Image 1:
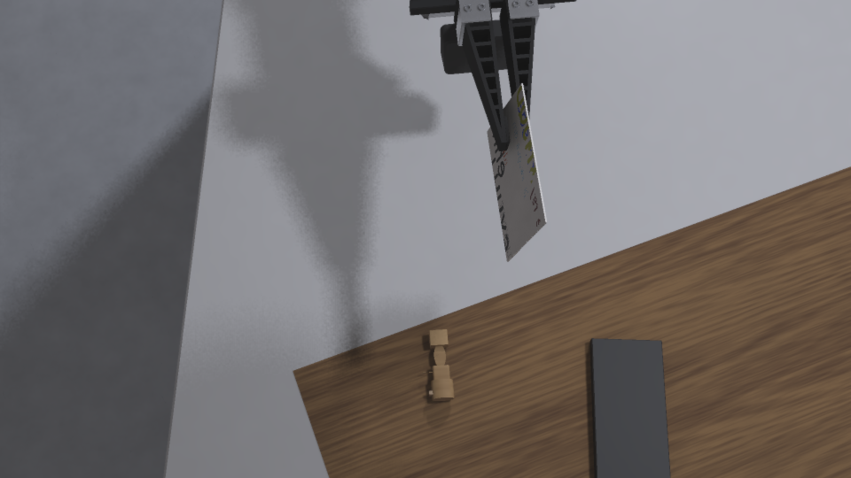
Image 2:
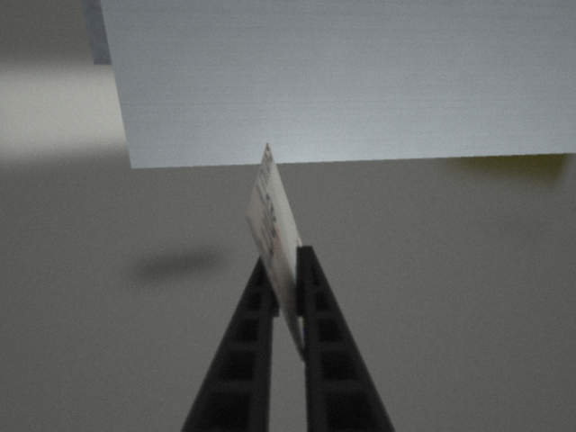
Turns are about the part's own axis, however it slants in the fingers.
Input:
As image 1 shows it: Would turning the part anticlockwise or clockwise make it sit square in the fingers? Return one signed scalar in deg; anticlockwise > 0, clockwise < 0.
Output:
17

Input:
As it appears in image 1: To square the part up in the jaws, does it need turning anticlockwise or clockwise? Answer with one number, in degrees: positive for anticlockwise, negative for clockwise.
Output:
17

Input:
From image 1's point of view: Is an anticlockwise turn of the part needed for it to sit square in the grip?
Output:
yes

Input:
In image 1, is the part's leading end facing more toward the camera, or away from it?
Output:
toward
